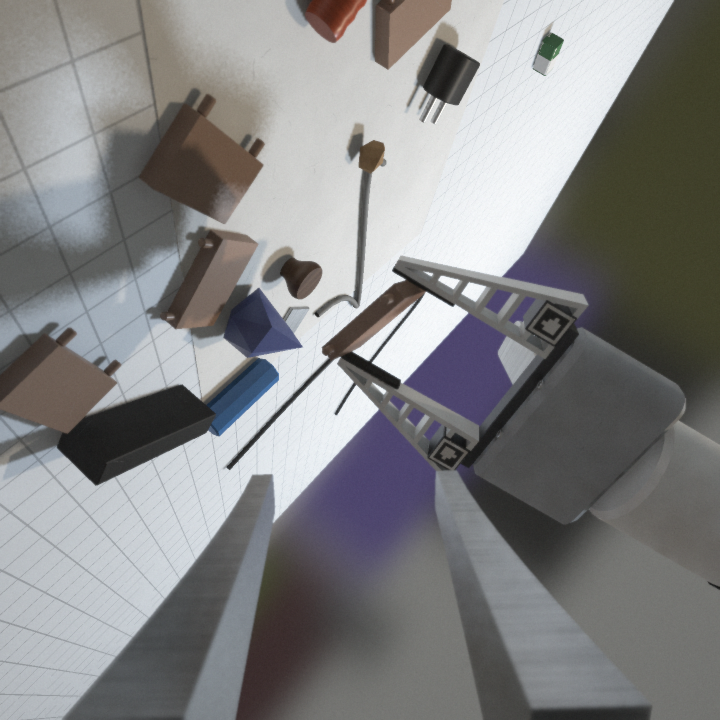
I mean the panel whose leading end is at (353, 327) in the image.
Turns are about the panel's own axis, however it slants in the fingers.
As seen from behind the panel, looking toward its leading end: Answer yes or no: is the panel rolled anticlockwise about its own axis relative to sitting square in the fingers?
Yes
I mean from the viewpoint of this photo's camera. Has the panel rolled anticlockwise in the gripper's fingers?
No
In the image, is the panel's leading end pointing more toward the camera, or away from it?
Toward
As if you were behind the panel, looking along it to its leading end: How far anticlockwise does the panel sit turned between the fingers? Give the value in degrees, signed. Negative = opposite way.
17
